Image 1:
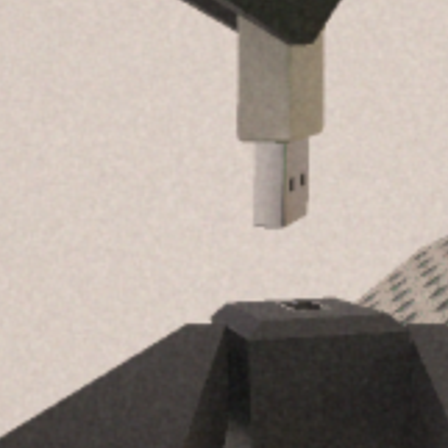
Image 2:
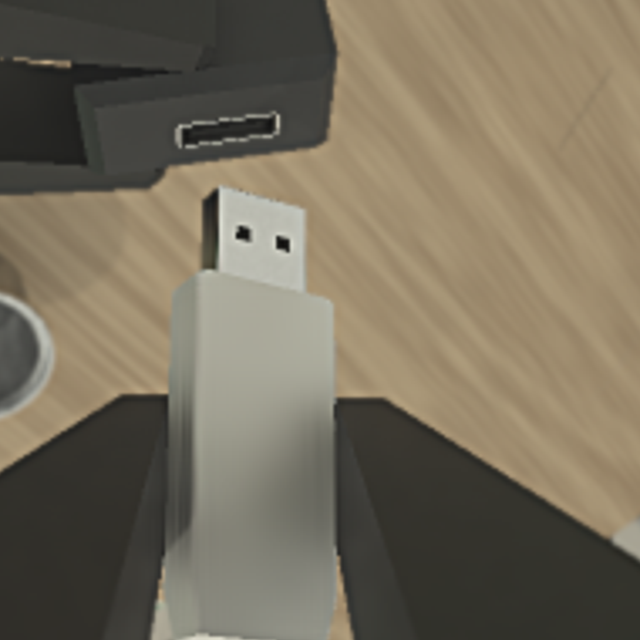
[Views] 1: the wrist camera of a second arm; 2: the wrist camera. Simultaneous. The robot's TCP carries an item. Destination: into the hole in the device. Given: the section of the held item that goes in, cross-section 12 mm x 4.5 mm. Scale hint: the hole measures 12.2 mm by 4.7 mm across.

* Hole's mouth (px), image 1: x=304, y=306
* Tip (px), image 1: x=281, y=220
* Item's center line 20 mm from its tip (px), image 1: x=282, y=80
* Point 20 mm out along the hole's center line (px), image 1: x=299, y=165
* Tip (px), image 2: x=254, y=203
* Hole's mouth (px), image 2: x=228, y=130
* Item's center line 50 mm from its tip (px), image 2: x=250, y=618
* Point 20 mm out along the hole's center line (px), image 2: x=252, y=272
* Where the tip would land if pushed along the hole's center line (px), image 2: x=239, y=118
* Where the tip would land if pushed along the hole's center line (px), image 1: x=284, y=306
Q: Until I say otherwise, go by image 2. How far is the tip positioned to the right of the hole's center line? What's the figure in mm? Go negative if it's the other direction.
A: 1.6
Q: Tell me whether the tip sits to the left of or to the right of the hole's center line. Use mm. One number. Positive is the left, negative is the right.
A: -1.6
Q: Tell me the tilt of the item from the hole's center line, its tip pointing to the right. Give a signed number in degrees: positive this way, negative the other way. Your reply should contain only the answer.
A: 9
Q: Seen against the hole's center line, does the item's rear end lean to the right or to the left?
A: Left
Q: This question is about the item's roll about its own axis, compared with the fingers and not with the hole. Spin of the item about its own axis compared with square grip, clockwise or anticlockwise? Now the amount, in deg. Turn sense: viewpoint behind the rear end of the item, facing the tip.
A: Clockwise, 29°
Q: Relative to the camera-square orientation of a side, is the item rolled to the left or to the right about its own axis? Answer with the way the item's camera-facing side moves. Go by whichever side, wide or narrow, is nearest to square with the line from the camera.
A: Right
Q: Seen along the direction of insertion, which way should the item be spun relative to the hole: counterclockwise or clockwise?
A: It should be spun counterclockwise.
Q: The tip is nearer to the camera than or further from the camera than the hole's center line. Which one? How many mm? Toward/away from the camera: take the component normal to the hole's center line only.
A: Nearer, 2.4 mm
